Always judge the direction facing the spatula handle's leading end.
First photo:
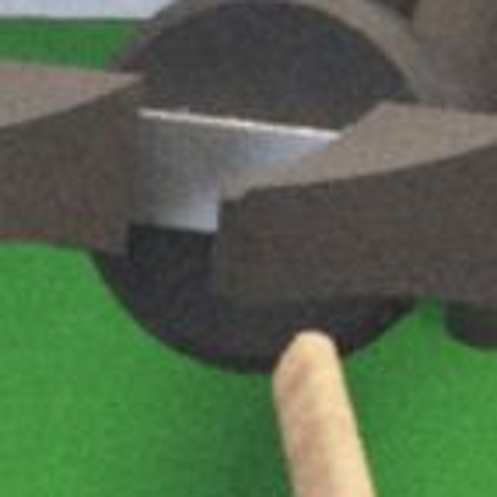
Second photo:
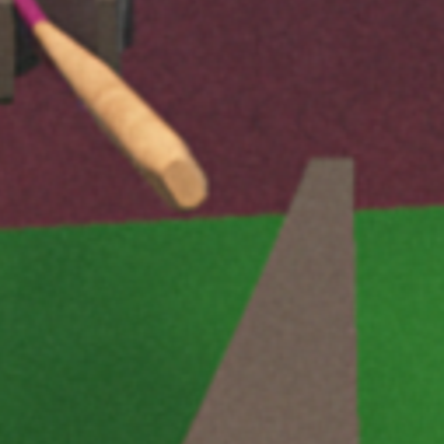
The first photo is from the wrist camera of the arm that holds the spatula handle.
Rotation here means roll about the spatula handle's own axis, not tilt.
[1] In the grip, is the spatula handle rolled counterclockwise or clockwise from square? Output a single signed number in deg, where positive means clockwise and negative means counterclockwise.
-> -31
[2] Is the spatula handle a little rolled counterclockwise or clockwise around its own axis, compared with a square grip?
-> Counterclockwise
